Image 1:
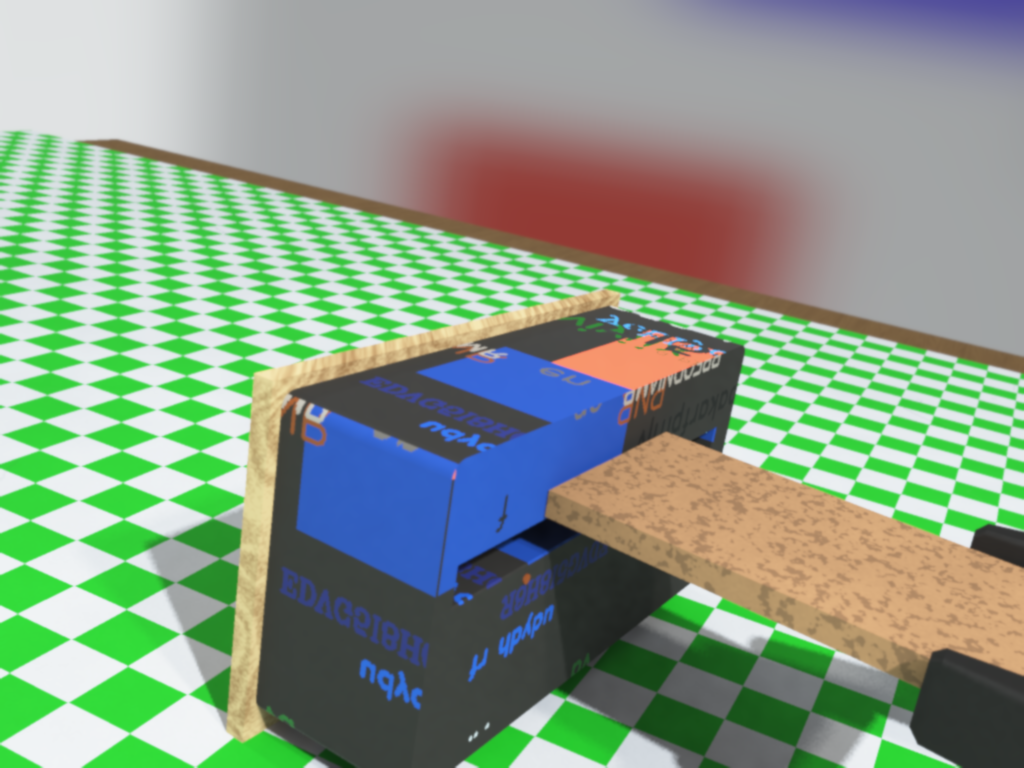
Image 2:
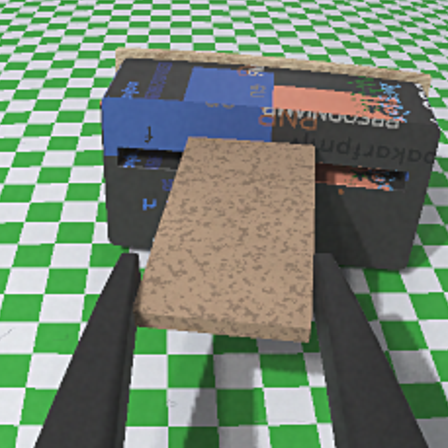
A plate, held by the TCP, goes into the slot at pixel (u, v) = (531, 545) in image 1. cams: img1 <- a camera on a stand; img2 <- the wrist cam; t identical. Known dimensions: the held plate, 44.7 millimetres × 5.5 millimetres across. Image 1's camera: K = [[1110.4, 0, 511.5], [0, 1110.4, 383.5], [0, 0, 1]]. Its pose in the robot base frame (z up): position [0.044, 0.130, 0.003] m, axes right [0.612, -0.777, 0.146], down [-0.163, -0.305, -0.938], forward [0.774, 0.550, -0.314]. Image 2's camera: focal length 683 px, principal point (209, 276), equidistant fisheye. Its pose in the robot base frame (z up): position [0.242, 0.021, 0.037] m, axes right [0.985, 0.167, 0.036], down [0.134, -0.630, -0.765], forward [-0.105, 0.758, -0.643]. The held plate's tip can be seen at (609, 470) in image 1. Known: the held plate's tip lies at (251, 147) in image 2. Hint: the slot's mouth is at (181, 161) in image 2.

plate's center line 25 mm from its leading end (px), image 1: (720, 517)

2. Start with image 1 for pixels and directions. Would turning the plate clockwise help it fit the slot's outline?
Yes.

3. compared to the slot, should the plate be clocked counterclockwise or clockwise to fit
clockwise
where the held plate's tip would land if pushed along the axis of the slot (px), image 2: (251, 145)
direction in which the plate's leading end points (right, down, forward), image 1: [-0.80, -0.31, 0.52]
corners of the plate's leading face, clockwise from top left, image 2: (188, 136), (315, 145), (314, 158), (189, 149)

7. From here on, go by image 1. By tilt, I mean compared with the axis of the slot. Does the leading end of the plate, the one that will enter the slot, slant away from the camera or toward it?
away

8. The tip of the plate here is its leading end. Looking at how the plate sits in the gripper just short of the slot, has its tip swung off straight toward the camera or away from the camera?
Its tip has swung 1.7° away from the camera.

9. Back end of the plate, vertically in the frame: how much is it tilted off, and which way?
1.6°, down

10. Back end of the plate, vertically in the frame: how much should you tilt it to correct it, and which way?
1.6°, up
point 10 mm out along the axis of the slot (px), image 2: (177, 175)
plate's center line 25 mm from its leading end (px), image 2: (245, 184)

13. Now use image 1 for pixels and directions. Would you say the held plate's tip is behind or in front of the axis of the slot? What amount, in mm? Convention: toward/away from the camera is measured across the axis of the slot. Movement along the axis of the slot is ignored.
behind, 18.4 mm

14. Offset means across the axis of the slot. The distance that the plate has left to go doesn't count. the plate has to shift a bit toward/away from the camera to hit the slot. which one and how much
toward, 18.4 mm
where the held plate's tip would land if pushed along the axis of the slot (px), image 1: (604, 468)

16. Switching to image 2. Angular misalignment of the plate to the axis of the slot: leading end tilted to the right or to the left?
right

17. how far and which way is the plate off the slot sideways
23.8 mm right
